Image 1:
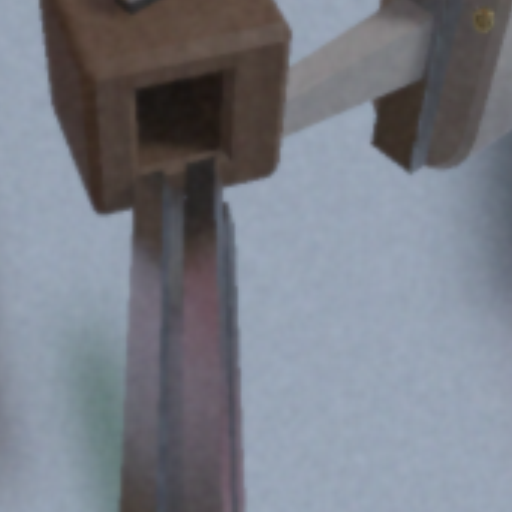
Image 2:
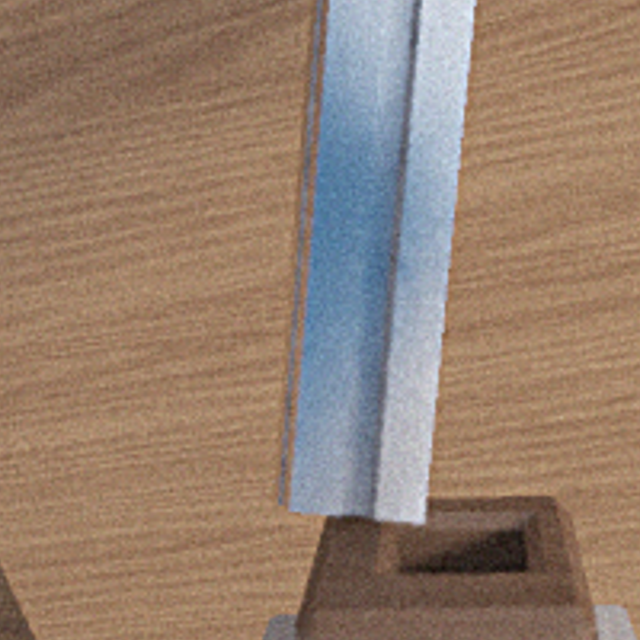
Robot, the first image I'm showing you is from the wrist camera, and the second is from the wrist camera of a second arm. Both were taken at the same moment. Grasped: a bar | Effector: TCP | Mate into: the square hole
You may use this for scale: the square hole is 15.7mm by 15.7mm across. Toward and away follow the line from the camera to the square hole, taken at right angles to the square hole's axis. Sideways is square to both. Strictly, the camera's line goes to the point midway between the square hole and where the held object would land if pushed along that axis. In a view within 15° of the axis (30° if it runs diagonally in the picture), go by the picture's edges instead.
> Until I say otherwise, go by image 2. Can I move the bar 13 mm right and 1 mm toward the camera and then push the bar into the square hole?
Not yet. Tilt the bar's tail end 7.6° left and 17.7° toward the camera, pivoting on its tip. Turn it 15.3° clockwise, as seen from its tail end. Then make that move, and guide it straight in.
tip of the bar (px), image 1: (185, 202)
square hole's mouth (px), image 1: (182, 126)
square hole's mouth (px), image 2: (460, 541)
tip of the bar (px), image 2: (345, 512)
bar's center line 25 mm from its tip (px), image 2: (364, 290)
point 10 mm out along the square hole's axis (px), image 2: (459, 458)
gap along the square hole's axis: 4 mm
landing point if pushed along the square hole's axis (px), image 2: (347, 541)
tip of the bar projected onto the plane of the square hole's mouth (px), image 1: (179, 189)
